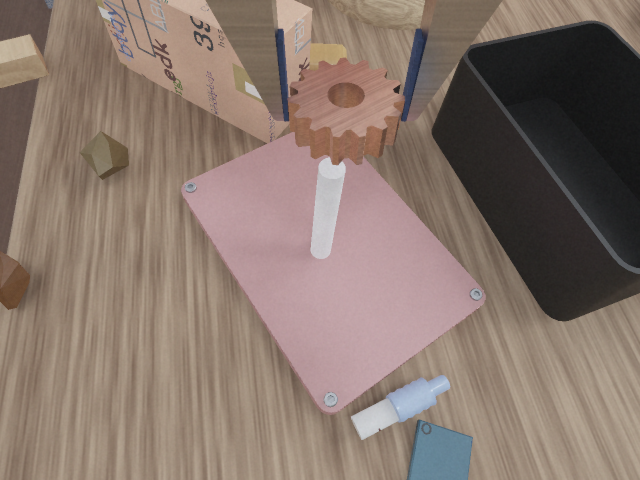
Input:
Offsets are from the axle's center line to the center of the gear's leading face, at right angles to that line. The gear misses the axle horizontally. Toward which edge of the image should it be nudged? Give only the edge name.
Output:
left

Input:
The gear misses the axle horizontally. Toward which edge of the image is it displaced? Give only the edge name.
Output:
right

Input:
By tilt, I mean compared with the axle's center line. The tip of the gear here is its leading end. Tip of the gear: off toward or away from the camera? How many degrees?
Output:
Toward, 2°

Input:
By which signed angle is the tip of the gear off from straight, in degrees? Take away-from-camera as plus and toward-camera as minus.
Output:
-2°

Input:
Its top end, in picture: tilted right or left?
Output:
left

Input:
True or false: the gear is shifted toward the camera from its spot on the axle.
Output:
False

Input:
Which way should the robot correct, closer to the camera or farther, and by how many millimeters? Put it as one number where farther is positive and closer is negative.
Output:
-0.9 mm

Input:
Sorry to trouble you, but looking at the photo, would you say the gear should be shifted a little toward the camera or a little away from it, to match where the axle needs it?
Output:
toward
